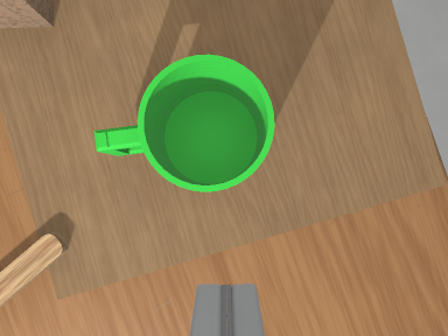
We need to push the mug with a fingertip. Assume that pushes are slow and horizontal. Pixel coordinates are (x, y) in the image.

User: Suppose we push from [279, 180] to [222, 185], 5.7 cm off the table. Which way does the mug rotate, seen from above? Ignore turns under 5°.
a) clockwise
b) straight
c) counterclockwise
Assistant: a
